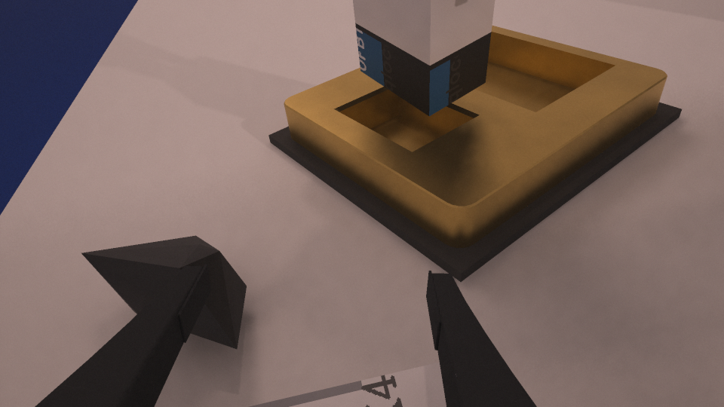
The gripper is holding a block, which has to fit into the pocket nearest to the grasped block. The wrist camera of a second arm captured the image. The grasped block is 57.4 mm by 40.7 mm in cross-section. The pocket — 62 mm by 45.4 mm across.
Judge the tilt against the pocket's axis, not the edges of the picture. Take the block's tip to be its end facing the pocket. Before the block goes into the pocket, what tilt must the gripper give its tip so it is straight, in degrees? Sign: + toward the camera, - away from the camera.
+10°
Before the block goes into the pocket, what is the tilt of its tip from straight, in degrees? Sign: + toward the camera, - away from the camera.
-10°
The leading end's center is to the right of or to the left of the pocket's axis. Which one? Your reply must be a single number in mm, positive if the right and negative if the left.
10.0
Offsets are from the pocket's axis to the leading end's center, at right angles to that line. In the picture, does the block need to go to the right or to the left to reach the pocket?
It needs to go to the left.
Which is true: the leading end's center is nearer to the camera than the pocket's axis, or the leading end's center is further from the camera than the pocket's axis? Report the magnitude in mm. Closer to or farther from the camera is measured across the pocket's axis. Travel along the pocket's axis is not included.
Further, 12.1 mm
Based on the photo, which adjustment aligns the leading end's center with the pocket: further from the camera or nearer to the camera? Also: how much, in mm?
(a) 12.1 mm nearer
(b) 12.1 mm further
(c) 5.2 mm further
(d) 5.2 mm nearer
a
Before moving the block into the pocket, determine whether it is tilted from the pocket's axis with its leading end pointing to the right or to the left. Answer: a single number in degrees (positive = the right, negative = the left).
-1
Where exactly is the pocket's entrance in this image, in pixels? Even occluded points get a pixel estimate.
[403, 111]
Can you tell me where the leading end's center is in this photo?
[420, 76]
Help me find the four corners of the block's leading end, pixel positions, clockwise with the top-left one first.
[360, 71], [413, 43], [485, 82], [429, 116]
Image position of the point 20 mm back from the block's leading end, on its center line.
[420, 44]
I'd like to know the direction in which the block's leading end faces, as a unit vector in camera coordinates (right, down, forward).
[0.09, 0.66, 0.75]
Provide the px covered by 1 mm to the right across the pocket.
1.8
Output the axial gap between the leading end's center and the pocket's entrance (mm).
14.7 mm
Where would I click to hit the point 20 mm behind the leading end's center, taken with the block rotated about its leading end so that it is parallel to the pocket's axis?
[420, 41]
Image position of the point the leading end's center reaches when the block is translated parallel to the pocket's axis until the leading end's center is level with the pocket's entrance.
[421, 100]
